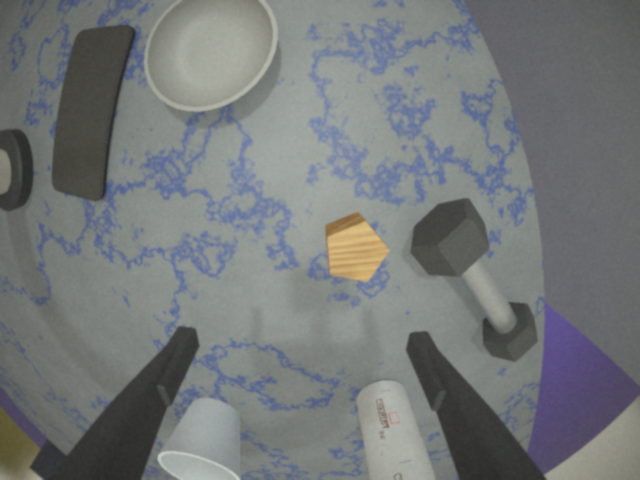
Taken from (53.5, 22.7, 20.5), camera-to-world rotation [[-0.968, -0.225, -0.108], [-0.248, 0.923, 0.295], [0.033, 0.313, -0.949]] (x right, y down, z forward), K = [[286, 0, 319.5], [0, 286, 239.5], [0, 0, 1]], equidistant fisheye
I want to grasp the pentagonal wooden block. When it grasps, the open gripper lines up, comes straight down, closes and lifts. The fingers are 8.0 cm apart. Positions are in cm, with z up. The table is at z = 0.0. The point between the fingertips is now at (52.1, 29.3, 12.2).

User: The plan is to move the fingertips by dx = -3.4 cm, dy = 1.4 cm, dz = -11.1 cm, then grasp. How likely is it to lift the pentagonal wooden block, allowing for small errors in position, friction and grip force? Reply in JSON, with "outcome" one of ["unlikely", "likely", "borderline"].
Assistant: {"outcome": "unlikely"}

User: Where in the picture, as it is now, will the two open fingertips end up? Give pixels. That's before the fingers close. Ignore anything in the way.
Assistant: (292, 271) and (396, 272)

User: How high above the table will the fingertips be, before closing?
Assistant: 1.1 cm

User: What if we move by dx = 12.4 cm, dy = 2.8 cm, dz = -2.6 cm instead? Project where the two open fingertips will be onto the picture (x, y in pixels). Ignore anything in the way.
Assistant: (42, 282) and (133, 296)

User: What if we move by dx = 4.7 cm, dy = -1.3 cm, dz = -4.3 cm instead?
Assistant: (146, 242) and (297, 246)

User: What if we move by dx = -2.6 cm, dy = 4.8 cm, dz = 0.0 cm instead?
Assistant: (250, 421) and (413, 417)

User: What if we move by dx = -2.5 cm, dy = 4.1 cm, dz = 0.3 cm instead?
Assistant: (248, 417) and (418, 413)
